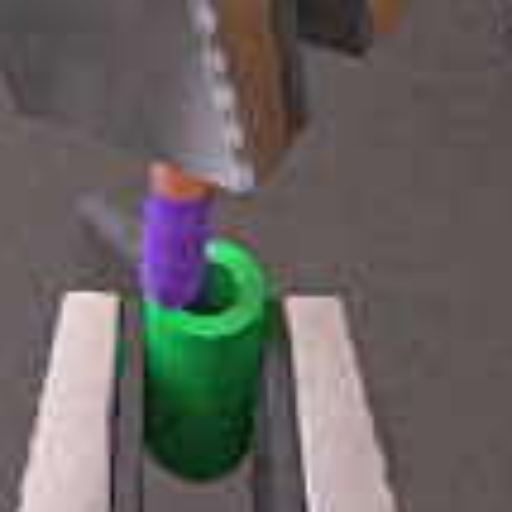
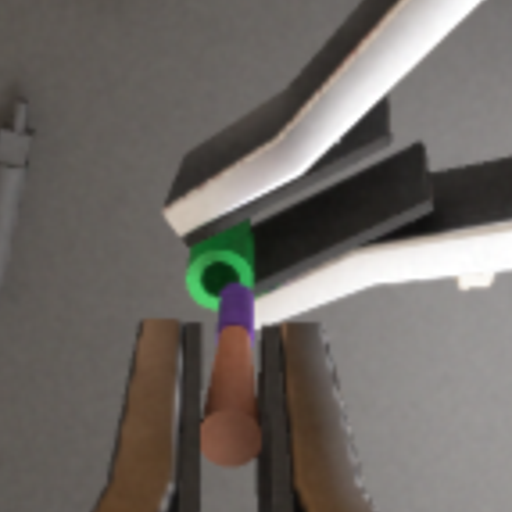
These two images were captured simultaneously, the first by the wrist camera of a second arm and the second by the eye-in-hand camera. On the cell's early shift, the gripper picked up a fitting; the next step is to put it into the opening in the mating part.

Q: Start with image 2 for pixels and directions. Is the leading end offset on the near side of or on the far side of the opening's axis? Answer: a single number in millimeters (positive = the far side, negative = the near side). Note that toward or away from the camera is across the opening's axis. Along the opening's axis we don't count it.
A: 2.1

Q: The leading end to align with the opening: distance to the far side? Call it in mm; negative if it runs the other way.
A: -2.1

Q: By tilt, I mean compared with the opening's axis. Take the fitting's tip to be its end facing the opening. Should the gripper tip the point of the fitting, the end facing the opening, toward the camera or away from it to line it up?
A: Toward the camera

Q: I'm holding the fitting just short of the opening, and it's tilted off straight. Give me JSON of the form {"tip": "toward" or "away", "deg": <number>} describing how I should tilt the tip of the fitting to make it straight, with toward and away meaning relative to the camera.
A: {"tip": "toward", "deg": 2}

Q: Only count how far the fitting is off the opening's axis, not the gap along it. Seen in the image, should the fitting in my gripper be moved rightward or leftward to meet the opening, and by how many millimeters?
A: Leftward, 3.1 mm

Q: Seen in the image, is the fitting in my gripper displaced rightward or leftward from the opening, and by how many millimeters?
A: Rightward, 3.1 mm

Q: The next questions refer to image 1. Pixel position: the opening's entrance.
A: (205, 286)

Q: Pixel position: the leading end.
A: (170, 295)

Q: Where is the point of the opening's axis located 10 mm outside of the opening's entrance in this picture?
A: (208, 216)

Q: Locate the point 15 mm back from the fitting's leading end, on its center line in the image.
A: (180, 188)

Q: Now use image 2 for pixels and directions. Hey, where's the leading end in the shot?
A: (237, 292)

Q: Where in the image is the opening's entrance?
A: (219, 280)

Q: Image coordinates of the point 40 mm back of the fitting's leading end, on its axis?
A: (230, 433)

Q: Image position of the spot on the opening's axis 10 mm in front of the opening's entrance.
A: (218, 310)

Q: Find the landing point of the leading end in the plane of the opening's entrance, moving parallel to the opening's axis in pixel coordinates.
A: (237, 291)

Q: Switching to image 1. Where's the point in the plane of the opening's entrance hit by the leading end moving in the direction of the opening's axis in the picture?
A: (170, 297)

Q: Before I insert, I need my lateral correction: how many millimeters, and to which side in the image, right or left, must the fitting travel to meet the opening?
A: 3.4 mm, right

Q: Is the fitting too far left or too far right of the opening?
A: left

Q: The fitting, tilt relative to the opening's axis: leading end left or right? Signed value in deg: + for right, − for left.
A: -3

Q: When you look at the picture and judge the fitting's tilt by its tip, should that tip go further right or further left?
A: The tip should go further right.
